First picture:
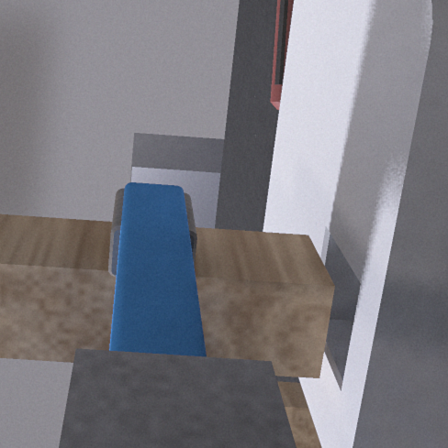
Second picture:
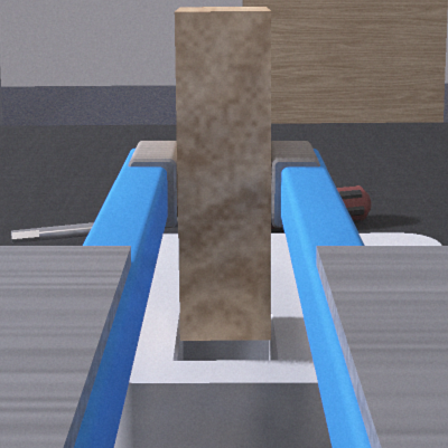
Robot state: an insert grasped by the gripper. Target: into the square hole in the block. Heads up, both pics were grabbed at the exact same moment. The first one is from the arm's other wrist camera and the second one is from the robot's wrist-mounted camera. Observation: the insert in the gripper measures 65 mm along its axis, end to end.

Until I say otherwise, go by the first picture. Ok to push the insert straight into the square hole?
Yes. It's lined up and straight, so guide it straight in.
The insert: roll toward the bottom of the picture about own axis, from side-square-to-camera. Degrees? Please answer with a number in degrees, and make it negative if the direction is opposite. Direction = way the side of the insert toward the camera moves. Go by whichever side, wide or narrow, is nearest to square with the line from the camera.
+32
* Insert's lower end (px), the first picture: (313, 302)
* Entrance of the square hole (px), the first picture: (332, 303)
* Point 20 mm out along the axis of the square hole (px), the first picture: (223, 295)
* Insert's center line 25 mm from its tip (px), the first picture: (176, 293)
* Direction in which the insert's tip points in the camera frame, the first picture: [1.00, 0.07, 0.01]
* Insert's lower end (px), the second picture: (225, 319)
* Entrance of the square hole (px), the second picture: (225, 335)
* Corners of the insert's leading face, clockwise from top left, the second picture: (184, 301), (266, 300), (271, 340), (180, 340)
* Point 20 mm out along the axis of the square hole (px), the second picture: (225, 244)
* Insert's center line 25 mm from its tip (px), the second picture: (224, 204)
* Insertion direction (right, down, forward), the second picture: [0.00, 0.99, 0.14]
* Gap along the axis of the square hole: 3.5 mm
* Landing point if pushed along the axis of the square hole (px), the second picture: (225, 335)
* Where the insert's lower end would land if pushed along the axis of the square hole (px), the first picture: (333, 303)
